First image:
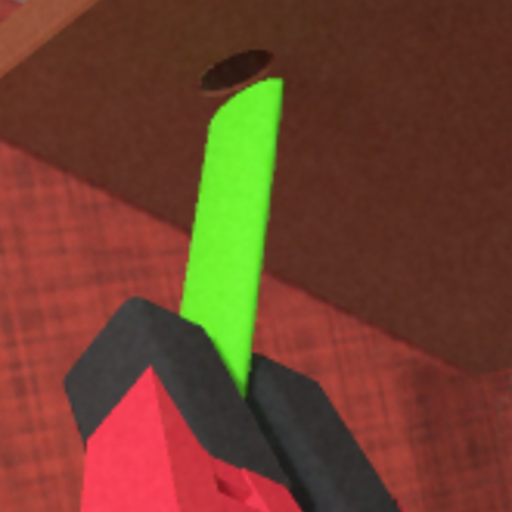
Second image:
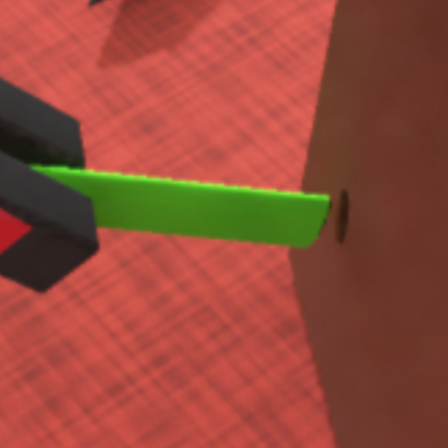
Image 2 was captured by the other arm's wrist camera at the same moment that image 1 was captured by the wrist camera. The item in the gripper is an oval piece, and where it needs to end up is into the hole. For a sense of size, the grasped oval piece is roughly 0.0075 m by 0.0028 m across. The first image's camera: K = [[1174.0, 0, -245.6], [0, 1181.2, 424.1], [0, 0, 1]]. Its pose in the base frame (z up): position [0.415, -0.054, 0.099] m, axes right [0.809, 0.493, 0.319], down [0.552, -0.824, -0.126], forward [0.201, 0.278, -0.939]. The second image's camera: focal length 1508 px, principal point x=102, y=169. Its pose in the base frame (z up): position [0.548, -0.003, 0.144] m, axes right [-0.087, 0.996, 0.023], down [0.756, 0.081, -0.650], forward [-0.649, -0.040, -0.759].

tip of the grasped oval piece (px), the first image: x=246, y=102
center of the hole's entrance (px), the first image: x=233, y=73
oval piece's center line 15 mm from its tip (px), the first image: x=225, y=249
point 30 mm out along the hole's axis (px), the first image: x=149, y=414
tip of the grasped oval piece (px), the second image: x=320, y=223
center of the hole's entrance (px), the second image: x=341, y=218
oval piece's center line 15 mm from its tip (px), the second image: x=177, y=208
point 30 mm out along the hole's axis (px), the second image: x=48, y=245
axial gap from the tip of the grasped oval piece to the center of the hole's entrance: 2.6 mm
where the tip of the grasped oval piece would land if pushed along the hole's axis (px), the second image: x=345, y=220
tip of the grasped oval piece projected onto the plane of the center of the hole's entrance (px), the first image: x=253, y=74
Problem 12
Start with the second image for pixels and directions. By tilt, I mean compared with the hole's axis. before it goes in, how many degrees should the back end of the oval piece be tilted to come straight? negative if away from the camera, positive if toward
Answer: -7.6°
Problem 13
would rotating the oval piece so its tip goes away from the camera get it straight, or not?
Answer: no
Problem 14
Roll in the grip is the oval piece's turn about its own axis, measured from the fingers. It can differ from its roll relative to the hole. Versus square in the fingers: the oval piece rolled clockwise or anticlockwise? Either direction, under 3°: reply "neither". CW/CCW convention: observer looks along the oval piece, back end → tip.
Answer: neither
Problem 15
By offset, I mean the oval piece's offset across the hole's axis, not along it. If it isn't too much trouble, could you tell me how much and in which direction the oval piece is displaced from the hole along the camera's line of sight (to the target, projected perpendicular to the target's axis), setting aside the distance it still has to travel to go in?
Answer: 1.5 mm toward the camera
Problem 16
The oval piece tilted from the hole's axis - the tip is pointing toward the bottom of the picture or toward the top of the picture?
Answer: down
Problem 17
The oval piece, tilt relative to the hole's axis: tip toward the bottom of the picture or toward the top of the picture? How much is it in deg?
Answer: 10.3° down
